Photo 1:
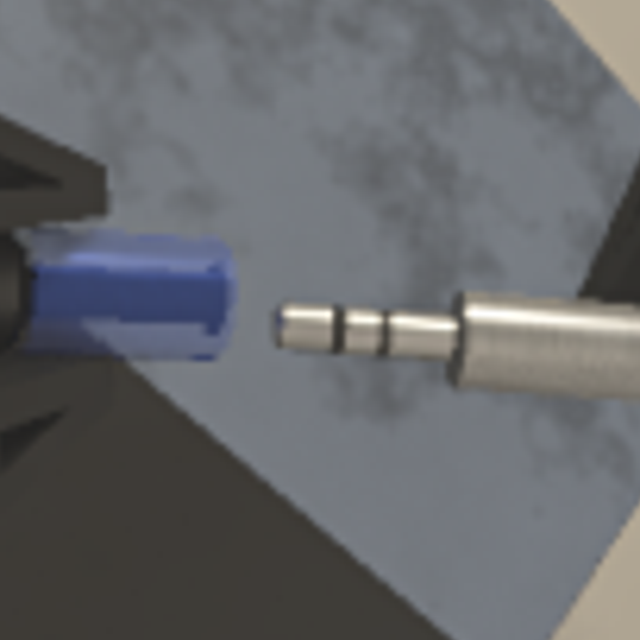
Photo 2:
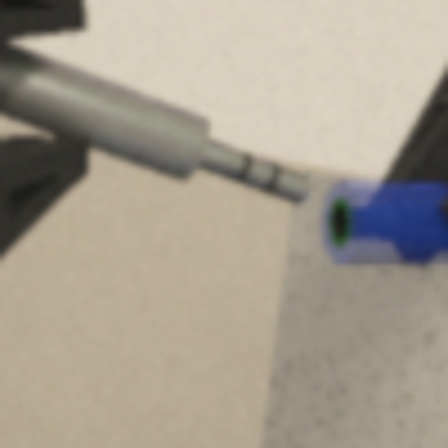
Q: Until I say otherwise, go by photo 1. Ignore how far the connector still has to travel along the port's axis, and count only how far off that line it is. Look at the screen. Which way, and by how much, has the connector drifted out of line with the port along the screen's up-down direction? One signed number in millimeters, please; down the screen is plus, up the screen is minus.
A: +1.7 mm
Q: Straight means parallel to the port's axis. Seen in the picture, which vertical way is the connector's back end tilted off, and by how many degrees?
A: Down, 2.4°
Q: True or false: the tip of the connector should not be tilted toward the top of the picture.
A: True
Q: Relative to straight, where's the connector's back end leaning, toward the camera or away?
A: It's leaning toward the camera.
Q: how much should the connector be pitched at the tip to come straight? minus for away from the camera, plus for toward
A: +16.7°
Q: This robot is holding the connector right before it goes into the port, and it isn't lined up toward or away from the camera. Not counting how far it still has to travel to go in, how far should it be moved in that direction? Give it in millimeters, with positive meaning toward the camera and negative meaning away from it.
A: -3.2 mm
